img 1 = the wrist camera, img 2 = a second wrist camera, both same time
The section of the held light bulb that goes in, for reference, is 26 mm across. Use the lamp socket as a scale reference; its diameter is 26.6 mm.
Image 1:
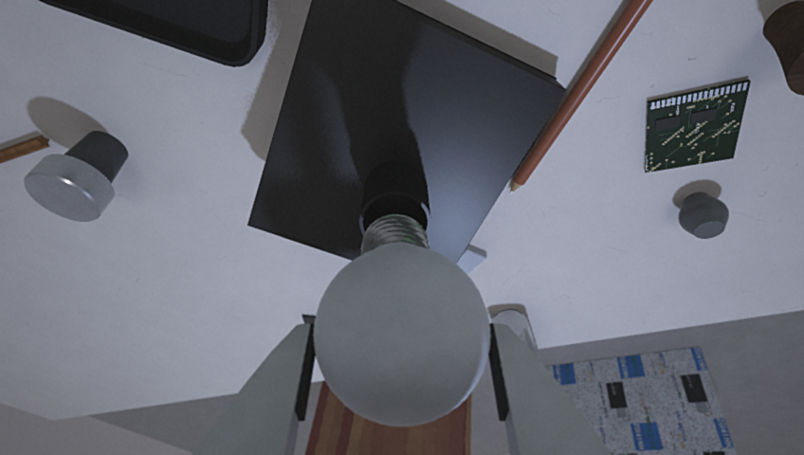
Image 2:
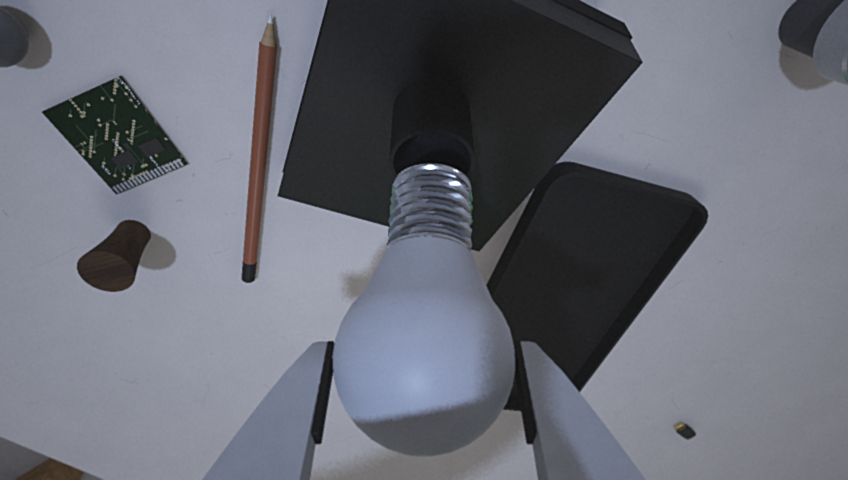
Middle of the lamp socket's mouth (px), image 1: x=395, y=223
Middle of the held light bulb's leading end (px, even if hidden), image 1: x=395, y=243
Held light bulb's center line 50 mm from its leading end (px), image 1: x=401, y=319
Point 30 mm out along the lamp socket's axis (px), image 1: x=394, y=269
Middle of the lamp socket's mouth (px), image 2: x=432, y=164
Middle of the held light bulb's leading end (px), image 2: x=432, y=186
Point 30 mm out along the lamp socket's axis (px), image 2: x=433, y=231
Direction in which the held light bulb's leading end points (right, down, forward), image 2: [0.05, -0.87, 0.49]
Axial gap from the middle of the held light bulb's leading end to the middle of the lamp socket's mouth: 12.3 mm
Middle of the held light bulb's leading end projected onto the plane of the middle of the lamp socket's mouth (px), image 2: x=431, y=160
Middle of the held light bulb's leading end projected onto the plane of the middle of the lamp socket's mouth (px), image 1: x=395, y=225
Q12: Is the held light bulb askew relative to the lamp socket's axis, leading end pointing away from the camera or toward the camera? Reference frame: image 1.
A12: Away
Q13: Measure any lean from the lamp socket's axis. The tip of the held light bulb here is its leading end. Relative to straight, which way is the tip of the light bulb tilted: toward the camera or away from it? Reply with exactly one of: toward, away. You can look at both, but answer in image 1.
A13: away
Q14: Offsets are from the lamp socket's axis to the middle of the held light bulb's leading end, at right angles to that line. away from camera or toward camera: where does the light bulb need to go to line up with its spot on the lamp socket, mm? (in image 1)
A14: toward camera, 1.4 mm
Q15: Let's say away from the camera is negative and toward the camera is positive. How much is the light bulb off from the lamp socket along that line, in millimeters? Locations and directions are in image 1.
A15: -1.4 mm
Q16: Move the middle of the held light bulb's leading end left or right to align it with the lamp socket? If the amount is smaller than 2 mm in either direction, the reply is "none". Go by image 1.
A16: none
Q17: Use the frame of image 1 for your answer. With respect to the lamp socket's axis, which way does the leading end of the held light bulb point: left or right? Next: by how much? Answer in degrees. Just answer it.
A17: Left, 3°
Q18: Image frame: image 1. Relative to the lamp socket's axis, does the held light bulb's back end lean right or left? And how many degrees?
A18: Right, 3°
